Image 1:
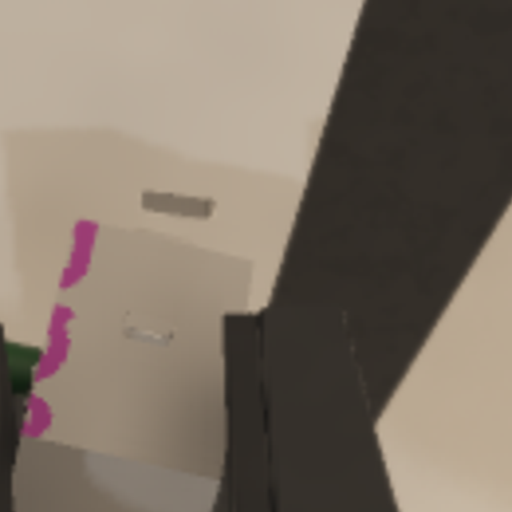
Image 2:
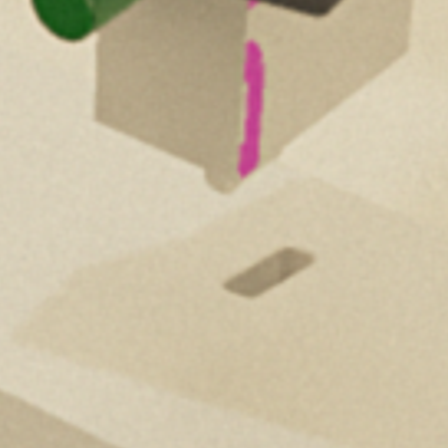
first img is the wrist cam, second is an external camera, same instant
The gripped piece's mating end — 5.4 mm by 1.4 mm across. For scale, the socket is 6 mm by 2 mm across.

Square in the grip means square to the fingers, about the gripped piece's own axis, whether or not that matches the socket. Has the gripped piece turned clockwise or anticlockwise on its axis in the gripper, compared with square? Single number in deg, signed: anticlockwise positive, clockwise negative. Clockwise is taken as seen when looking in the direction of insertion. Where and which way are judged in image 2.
-14
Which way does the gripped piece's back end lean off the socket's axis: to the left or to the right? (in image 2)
left
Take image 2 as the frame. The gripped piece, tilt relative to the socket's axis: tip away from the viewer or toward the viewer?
away
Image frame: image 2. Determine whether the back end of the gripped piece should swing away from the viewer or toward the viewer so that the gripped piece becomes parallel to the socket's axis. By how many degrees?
away, 8 degrees
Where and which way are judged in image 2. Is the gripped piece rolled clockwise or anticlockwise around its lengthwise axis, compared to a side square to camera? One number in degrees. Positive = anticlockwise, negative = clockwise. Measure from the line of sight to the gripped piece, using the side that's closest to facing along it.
-35
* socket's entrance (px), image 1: (177, 206)
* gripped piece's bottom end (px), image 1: (163, 239)
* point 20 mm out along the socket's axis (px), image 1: (184, 382)
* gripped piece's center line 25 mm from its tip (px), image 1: (116, 469)
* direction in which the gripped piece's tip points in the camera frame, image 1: [0.11, -0.69, 0.72]
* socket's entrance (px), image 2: (269, 270)
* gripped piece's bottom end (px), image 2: (245, 169)
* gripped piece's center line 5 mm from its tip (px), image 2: (251, 86)
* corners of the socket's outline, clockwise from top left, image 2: (217, 283), (287, 241), (320, 256), (250, 299)
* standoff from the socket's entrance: 6 mm
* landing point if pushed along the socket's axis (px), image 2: (229, 271)
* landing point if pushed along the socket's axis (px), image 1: (161, 191)
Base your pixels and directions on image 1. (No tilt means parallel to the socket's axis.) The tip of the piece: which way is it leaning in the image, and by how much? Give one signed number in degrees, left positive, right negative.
-9°
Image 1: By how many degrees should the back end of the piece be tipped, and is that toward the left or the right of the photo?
9°, toward the right.
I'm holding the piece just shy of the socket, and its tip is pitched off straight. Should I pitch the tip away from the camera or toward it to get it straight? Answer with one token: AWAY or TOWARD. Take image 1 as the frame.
TOWARD
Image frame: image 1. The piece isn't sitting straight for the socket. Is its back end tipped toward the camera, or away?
Toward
